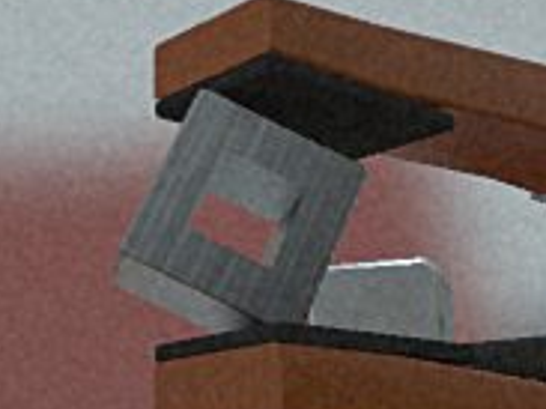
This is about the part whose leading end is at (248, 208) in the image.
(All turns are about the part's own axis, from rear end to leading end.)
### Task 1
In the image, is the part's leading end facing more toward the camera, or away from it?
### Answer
toward
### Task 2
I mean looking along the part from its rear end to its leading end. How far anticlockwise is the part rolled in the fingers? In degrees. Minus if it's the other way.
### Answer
26
